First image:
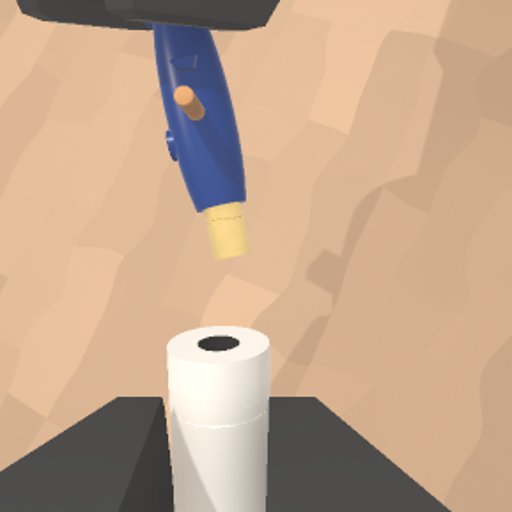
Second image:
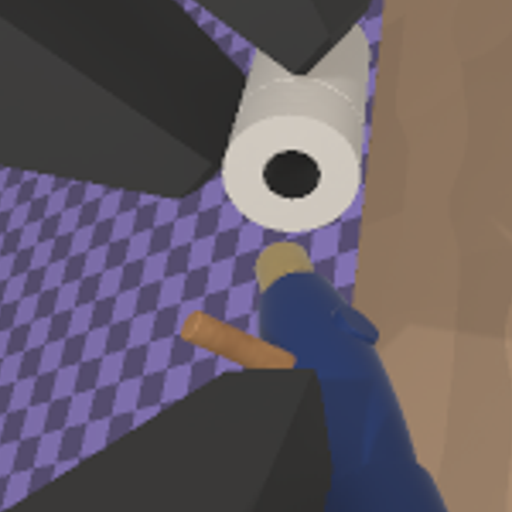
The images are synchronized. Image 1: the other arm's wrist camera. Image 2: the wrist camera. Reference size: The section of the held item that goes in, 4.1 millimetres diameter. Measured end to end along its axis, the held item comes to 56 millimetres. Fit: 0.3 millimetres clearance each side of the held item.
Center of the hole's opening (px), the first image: (218, 343)
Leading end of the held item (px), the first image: (233, 256)
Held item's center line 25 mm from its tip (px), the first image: (182, 36)
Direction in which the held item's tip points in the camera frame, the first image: [0.23, 0.97, -0.04]
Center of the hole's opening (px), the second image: (291, 174)
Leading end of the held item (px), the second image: (281, 263)
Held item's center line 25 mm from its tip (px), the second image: (366, 486)
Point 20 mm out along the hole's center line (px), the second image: (263, 327)
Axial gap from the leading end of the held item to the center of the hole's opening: 9.3 mm
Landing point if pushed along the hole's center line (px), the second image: (293, 198)
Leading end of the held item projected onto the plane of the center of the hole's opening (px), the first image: (235, 338)

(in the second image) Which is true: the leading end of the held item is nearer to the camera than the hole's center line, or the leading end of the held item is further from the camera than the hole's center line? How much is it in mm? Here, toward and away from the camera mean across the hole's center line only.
Further, 2.3 mm

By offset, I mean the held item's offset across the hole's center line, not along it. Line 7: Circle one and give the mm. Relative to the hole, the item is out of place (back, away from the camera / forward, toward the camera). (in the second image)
Back, away from the camera, 2.3 mm

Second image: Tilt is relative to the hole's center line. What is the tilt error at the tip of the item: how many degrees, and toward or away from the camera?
5° away from the camera

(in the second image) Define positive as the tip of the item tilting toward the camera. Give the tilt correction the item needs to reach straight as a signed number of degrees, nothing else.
5

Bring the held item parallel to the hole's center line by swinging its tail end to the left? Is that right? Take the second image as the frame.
Yes

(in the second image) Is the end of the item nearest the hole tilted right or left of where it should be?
left

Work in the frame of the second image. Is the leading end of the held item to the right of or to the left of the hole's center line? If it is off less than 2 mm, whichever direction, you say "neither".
neither

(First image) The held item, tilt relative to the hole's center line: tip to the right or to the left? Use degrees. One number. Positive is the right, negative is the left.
11

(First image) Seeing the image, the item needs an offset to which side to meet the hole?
The left

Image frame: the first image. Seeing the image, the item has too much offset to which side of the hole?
The right
